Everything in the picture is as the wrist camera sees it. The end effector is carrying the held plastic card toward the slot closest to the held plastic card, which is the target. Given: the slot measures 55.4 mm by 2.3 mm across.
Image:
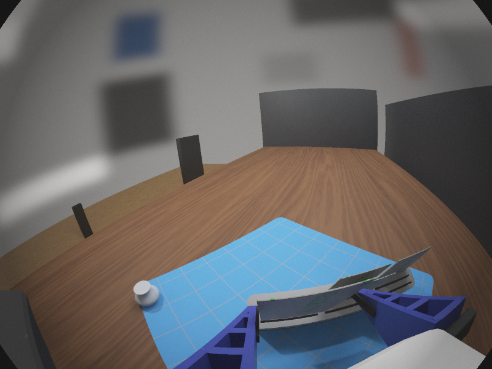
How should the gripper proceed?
It's lined up and straight, so guide it straight in.
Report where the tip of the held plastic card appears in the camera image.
(293, 316)
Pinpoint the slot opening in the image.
(290, 318)
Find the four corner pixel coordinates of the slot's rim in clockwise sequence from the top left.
(260, 320), (317, 313), (318, 315), (260, 322)
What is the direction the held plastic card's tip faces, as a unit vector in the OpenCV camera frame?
[0.08, 0.73, 0.68]
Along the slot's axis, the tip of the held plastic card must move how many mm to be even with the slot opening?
Unclear when looking along the axis: roughly 22 to 42 mm. A look from the side would settle it.
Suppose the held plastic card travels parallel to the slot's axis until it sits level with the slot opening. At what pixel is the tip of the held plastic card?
(290, 319)
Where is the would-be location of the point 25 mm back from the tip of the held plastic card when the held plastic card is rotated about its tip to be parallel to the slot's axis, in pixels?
(298, 312)
